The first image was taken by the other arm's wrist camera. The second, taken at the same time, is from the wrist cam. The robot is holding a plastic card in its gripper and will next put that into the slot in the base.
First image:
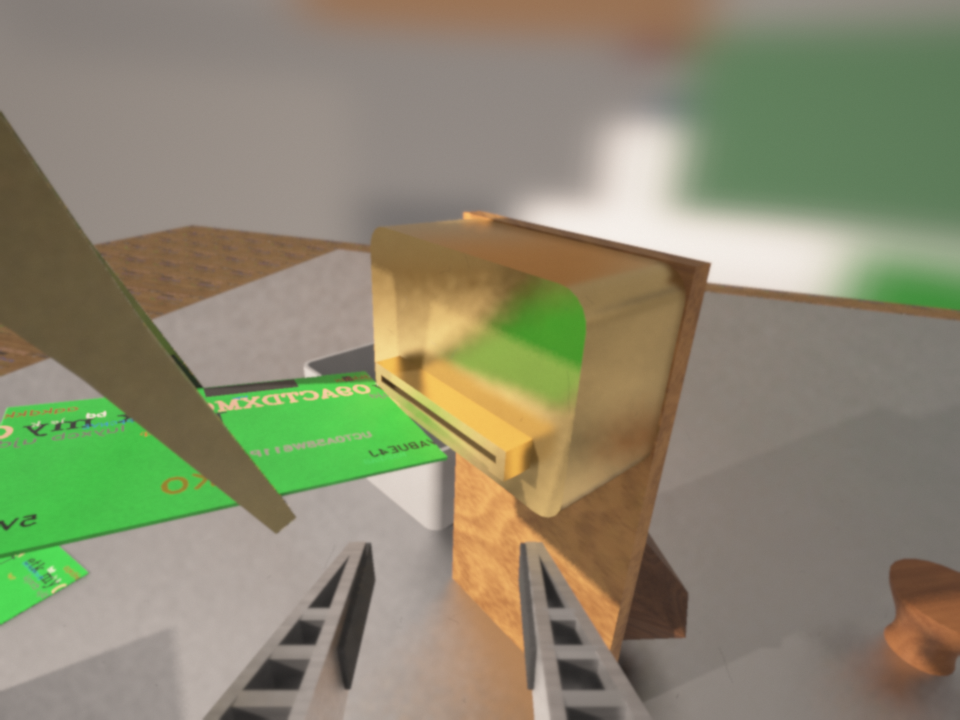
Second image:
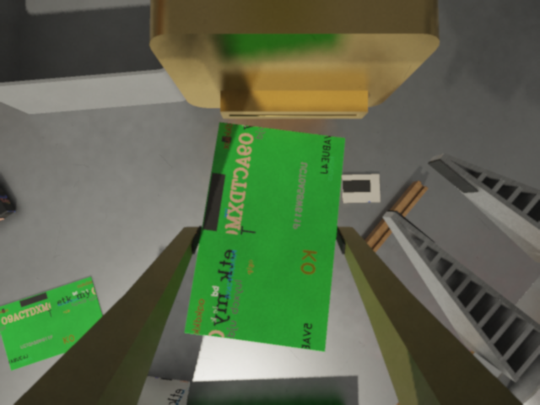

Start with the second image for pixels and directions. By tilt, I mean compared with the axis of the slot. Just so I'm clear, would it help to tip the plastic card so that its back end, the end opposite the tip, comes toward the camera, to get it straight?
No

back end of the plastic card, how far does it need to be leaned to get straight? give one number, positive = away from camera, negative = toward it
+7°

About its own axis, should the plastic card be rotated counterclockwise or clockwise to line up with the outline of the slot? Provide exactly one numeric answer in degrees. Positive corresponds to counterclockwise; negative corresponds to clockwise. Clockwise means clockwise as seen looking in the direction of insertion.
0

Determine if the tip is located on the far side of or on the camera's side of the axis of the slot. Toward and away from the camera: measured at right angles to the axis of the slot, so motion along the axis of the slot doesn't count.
Camera's side

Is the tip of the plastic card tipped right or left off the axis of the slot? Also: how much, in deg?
Right, 7°

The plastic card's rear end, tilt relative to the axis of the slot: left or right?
Left

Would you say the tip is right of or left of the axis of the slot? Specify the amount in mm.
Left, 4.8 mm

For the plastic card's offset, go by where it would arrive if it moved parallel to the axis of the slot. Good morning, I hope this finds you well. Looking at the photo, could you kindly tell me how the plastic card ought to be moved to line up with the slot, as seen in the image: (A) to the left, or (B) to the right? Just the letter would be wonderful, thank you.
B
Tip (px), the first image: (400, 409)
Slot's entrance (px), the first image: (430, 414)
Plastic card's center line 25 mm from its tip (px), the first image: (310, 422)
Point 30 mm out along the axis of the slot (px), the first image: (331, 449)
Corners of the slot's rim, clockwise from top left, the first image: (381, 375), (495, 456), (494, 463), (381, 381)
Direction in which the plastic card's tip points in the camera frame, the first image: [0.83, -0.08, 0.55]
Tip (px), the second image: (282, 130)
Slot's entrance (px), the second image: (293, 115)
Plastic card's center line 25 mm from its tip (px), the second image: (274, 186)
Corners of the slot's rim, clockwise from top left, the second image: (229, 114), (357, 114), (355, 116), (230, 116)
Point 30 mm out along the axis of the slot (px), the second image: (293, 184)
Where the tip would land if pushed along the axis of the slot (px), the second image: (282, 114)
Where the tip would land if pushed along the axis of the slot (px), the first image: (421, 402)

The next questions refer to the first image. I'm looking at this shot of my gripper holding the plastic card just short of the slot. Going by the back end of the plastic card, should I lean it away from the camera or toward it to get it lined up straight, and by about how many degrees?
Toward the camera, 2°

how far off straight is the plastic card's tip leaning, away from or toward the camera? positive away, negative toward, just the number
-2°
